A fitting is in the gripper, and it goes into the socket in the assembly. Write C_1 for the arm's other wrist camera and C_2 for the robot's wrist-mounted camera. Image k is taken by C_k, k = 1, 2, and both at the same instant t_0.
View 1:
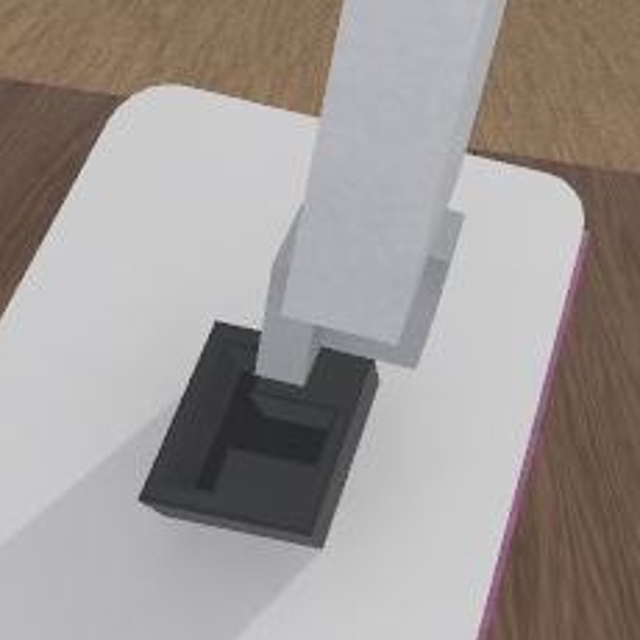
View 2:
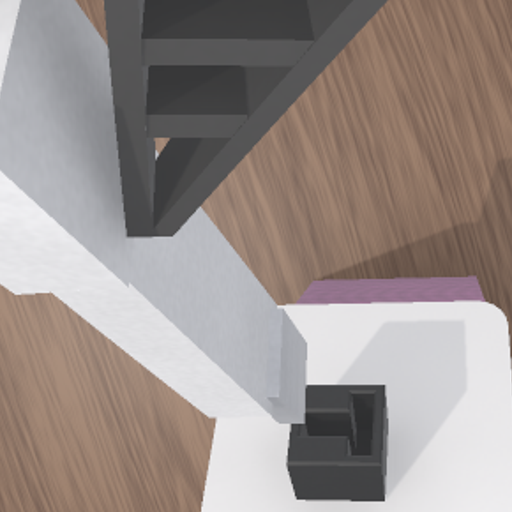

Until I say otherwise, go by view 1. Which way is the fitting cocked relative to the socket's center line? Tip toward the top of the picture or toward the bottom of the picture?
down

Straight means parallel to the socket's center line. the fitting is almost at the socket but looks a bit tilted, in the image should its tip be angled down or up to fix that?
its tip should be angled up.

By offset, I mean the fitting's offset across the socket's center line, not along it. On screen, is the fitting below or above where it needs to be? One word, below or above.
above

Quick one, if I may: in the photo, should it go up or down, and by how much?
Down, 3.9 mm

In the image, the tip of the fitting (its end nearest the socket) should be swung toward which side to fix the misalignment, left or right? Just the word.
right

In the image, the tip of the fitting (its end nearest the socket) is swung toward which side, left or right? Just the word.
left

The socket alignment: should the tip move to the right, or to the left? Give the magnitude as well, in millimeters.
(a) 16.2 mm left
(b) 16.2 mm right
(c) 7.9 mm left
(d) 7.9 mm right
c

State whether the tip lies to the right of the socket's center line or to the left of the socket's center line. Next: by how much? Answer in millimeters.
right, 7.9 mm

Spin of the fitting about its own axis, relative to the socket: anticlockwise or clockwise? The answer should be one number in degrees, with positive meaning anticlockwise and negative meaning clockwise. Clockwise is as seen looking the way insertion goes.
0
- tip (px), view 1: (355, 329)
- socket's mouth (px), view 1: (260, 423)
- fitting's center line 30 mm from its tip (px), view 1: (418, 65)
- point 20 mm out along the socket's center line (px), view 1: (226, 375)
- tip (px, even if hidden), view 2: (267, 384)
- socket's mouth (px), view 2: (336, 422)
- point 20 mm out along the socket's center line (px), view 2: (322, 344)
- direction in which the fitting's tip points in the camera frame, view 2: [0.33, 0.34, 0.88]
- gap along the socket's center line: 18.2 mm
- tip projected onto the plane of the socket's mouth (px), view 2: (286, 452)
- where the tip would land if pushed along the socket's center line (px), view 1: (367, 378)

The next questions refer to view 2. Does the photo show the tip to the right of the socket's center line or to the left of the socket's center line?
left

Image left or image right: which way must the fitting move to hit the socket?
Image right

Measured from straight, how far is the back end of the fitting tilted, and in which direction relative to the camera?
17°, toward the camera

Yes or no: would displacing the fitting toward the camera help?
No

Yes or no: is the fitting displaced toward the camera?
Yes
